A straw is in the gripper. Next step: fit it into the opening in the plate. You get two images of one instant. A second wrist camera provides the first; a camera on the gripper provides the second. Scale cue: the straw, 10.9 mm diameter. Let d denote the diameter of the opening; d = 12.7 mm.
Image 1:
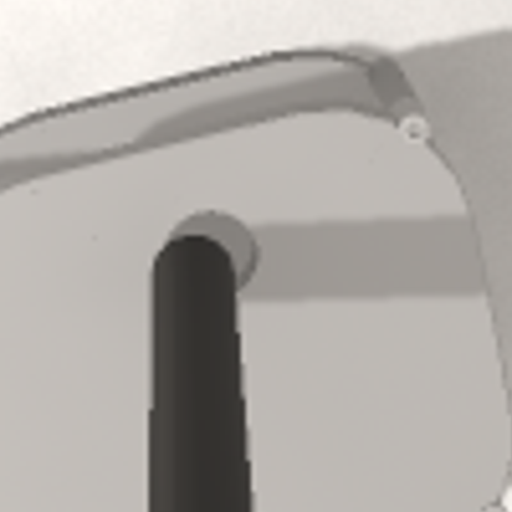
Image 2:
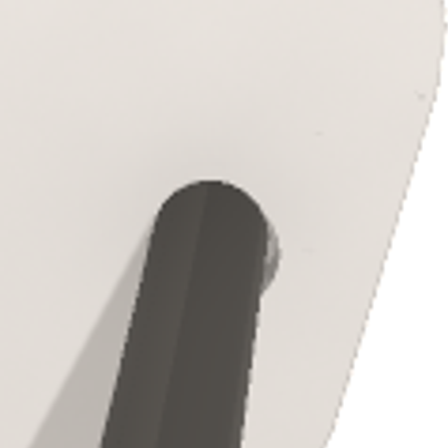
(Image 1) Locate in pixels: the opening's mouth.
[210, 256]
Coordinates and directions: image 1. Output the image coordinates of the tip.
[193, 273]
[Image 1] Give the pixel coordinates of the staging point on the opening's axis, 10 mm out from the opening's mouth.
[214, 281]
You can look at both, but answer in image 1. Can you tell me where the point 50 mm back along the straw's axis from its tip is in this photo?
[198, 444]
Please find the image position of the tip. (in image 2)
[210, 235]
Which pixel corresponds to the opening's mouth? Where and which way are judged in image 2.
[213, 253]
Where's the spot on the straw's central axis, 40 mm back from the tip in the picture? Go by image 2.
[180, 399]
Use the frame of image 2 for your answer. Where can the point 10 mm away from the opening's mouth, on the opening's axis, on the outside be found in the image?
[209, 294]
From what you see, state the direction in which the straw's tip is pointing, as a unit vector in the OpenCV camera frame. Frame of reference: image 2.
[0.08, -0.41, 0.91]
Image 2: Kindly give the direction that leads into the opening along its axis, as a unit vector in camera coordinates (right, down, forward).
[0.05, -0.45, 0.89]
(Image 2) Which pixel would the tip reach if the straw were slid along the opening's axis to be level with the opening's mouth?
[211, 225]
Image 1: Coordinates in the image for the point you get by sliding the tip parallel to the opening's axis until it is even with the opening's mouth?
[192, 267]
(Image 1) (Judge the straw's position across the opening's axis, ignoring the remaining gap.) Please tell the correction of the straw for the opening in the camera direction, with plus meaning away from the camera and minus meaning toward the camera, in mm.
-1.2 mm
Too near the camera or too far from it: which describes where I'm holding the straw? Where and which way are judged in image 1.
Too far from it.
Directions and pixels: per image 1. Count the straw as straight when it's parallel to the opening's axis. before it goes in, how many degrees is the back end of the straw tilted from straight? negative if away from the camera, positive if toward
-2°
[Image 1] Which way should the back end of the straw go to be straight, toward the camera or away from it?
Toward the camera, by 2°.
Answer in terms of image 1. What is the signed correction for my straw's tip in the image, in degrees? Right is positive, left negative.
-2°
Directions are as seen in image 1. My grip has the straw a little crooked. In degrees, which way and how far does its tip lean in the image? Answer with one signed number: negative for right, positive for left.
-2°
